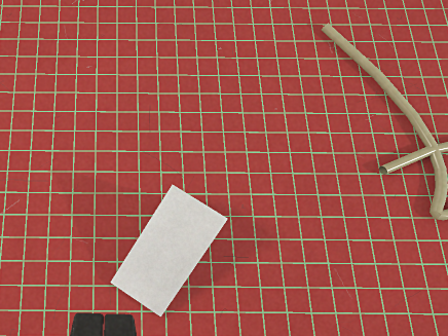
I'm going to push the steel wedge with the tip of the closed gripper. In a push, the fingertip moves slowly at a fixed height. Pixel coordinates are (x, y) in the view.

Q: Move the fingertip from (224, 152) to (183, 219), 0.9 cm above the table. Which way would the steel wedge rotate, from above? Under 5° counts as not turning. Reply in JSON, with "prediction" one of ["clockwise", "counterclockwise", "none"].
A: {"prediction": "none"}
